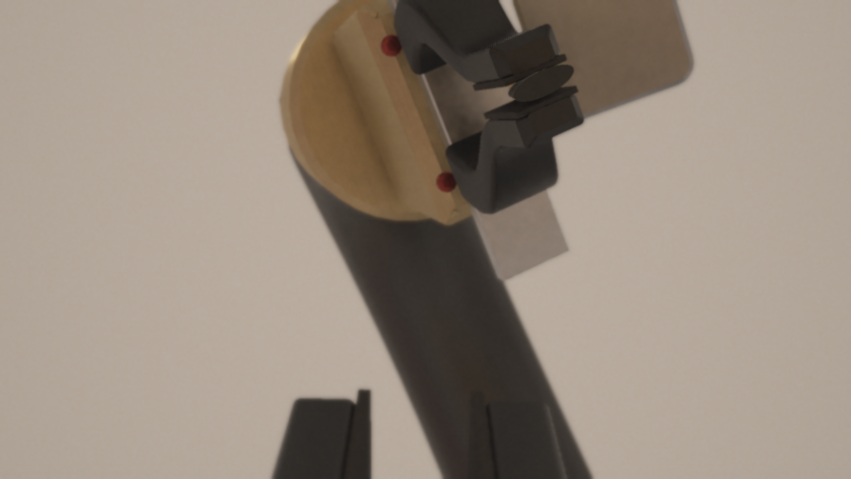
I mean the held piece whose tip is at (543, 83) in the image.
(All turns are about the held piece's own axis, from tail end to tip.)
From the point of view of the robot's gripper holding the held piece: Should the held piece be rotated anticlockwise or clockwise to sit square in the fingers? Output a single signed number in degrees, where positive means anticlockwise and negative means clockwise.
5
